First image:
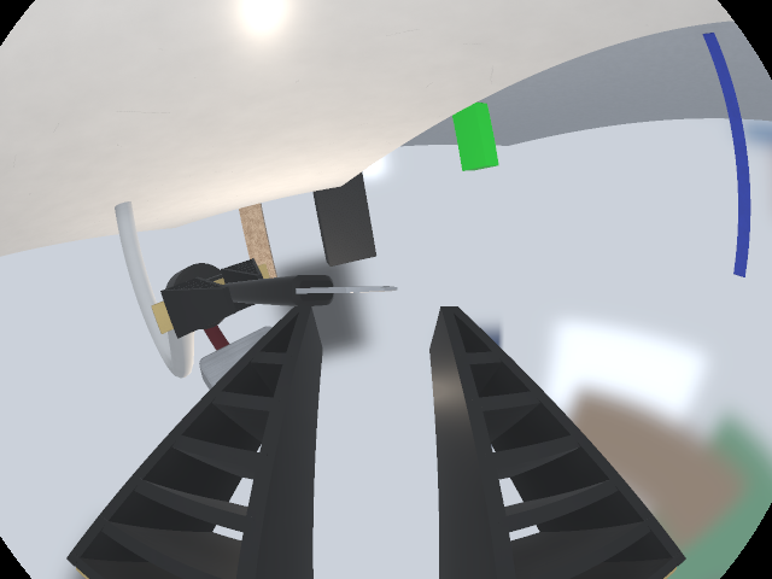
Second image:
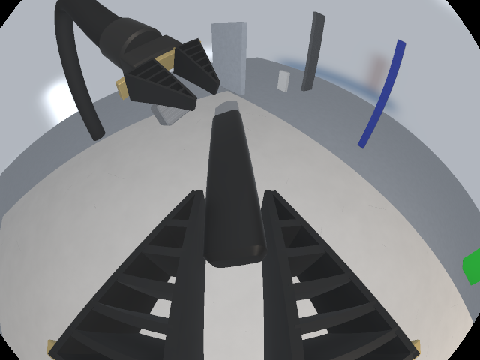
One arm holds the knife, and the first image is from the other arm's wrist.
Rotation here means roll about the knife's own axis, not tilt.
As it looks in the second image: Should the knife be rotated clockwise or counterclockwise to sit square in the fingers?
Clockwise

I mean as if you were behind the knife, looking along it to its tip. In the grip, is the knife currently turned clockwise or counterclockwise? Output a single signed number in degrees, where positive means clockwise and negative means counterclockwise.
-18
